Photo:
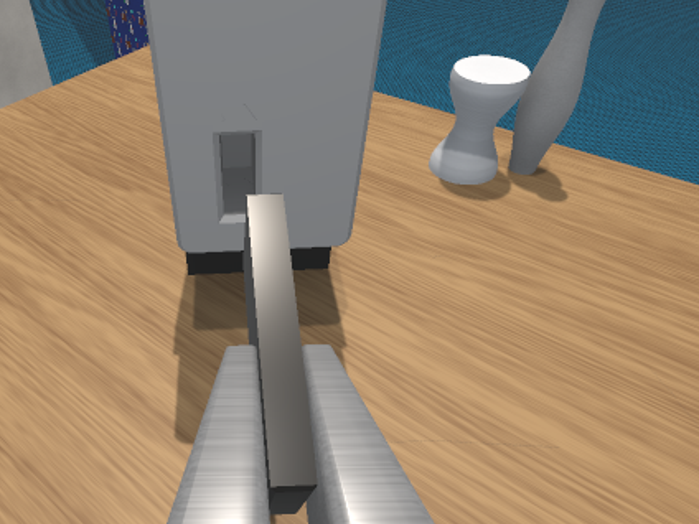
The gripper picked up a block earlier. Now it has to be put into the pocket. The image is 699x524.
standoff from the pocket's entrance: 43 mm
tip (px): (261, 228)
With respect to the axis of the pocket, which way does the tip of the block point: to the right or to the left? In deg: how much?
0 degrees
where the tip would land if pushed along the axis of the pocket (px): (252, 137)
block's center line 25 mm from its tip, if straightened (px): (268, 302)
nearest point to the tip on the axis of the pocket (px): (243, 273)
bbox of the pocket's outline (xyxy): [219, 136, 255, 218]
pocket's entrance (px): (238, 180)
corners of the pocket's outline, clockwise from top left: (219, 138), (255, 136), (255, 217), (223, 218)
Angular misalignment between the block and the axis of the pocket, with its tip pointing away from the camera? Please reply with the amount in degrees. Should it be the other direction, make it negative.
-16
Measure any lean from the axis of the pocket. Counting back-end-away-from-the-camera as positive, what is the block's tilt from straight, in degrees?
16 degrees
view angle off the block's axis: 53 degrees
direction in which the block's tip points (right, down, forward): [-0.04, -0.89, 0.46]
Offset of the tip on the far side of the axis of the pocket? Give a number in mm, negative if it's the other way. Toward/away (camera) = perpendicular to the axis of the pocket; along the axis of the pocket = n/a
-13
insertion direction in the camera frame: [-0.01, -0.73, 0.68]
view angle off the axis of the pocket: 32 degrees
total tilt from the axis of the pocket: 16 degrees
